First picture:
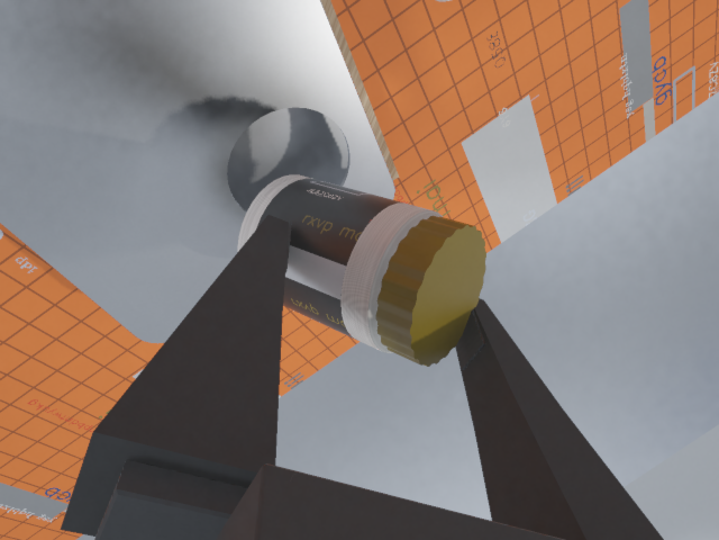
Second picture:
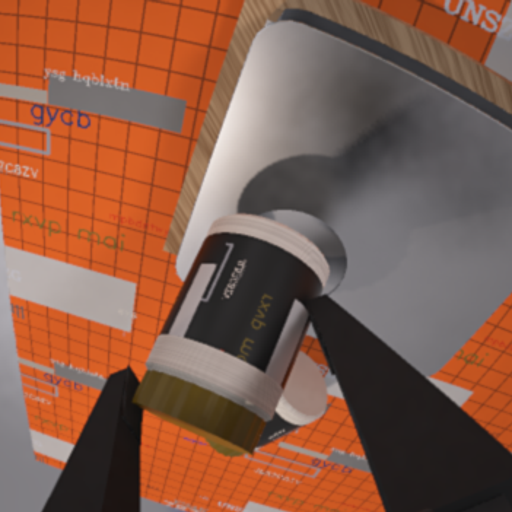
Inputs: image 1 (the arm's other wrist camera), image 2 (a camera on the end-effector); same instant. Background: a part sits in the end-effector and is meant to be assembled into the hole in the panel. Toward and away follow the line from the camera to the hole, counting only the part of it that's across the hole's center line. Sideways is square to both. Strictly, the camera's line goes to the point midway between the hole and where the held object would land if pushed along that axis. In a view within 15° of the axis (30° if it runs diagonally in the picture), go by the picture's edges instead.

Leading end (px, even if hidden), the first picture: (283, 236)
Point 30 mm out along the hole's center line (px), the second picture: (279, 306)
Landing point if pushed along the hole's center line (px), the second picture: (277, 221)
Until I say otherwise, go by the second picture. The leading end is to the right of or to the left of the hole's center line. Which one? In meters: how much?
Left, 0.0081 m
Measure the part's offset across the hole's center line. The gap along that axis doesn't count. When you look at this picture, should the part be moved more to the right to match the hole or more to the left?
right
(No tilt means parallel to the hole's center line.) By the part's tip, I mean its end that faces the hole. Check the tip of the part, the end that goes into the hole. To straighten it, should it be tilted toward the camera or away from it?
Away from it
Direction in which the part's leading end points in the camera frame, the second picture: [0.40, -0.89, 0.20]
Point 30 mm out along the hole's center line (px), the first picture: (316, 208)
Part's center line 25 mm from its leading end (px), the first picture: (332, 254)
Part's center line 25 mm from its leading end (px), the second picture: (246, 305)
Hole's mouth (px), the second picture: (288, 260)
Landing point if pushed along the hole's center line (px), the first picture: (269, 210)
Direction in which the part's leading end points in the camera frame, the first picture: [-0.78, -0.30, 0.55]
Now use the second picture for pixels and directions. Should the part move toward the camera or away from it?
away
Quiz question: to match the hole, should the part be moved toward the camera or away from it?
Away from it
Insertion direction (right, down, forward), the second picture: [0.24, -0.71, 0.66]
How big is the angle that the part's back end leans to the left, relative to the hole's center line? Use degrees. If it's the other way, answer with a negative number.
9.2
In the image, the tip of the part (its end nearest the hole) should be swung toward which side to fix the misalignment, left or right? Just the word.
left
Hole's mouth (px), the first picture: (291, 169)
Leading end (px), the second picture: (270, 248)
